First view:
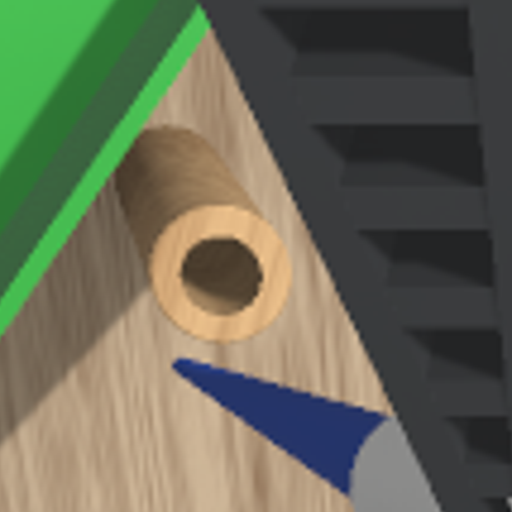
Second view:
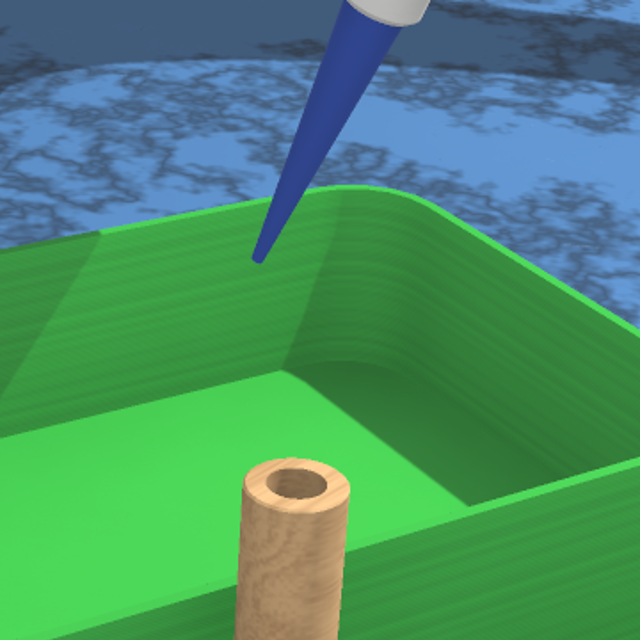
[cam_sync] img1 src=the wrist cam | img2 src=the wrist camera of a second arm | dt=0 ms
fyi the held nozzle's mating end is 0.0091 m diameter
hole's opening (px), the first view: (221, 276)
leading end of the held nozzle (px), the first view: (181, 365)

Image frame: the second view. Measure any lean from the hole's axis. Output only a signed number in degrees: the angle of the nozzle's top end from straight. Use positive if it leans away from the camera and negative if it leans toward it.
-7

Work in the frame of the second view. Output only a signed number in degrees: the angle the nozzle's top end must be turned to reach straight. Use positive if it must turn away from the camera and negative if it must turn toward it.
7
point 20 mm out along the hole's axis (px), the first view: (241, 312)
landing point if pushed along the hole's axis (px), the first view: (154, 290)
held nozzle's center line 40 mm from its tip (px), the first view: (385, 464)
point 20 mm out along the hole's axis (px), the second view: (304, 368)
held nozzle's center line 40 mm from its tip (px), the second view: (366, 28)

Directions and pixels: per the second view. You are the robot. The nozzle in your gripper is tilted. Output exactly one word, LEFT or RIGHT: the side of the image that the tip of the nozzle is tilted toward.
LEFT

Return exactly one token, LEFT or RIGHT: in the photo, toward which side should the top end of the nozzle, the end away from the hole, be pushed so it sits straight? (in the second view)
LEFT
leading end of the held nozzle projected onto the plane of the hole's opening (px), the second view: (245, 476)
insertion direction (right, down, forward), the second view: [-0.06, 0.85, 0.52]

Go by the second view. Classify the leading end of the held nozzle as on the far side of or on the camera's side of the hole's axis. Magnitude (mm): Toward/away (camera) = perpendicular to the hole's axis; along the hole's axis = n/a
far side, 1.2 mm

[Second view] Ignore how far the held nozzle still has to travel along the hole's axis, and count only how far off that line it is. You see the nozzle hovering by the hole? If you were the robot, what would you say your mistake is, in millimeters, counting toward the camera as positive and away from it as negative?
-1.2 mm

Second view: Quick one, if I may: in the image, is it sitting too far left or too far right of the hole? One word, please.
left

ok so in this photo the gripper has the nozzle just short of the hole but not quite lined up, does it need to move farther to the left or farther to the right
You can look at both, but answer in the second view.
farther to the right
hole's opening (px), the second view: (296, 483)
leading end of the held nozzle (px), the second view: (257, 259)
